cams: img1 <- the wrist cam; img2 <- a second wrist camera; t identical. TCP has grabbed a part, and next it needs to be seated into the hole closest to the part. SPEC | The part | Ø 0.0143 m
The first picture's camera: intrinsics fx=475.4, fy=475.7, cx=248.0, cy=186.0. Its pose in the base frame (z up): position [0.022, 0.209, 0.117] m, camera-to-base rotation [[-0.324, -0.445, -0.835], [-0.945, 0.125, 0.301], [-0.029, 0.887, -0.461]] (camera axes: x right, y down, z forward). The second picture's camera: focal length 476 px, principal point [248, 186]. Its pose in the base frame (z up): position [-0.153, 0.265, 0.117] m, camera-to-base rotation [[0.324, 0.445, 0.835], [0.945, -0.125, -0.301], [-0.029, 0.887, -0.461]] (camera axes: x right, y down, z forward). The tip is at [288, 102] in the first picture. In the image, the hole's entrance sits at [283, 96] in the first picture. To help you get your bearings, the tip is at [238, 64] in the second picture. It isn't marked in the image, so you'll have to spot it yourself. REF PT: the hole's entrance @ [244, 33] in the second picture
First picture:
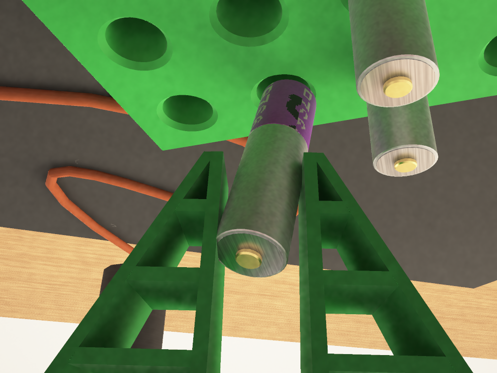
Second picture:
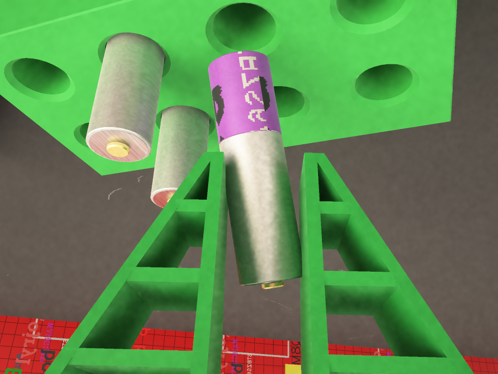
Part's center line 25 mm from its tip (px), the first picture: [272, 166]
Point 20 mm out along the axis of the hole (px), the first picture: [283, 159]
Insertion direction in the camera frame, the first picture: [0.03, -0.89, 0.46]
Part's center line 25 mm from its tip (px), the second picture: [254, 168]
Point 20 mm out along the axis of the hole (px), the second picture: [240, 103]
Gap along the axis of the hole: 5.4 mm
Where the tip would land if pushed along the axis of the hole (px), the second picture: [239, 46]
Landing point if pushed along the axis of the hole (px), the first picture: [288, 86]
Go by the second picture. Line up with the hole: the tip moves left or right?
Right
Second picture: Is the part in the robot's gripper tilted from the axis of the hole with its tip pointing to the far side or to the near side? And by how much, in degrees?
Near side, 17°
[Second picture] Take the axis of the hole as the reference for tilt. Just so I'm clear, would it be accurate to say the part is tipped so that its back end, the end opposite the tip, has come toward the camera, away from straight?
No
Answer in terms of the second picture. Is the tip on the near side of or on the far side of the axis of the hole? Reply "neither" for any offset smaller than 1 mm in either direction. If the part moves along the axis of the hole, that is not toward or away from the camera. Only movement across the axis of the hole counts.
Far side
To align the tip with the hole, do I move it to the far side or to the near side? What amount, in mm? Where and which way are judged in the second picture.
Near side, 4.3 mm
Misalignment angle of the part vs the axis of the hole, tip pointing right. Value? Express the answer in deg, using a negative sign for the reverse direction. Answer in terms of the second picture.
-11
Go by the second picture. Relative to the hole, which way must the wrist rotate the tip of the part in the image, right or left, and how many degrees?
Right, 11 degrees
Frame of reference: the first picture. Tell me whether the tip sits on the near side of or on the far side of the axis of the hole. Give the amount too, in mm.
Near side, 4.2 mm
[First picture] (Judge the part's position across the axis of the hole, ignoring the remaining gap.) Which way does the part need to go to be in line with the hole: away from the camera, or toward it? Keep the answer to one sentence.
It needs to go away from the camera.
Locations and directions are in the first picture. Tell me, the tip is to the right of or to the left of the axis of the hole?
Right
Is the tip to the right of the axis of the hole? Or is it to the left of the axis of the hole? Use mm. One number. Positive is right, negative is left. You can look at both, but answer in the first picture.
1.5
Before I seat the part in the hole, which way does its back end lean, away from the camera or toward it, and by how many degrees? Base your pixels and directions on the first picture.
Toward the camera, by 18 degrees.
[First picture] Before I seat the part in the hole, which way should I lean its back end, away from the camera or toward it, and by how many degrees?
Away from the camera, by 18 degrees.
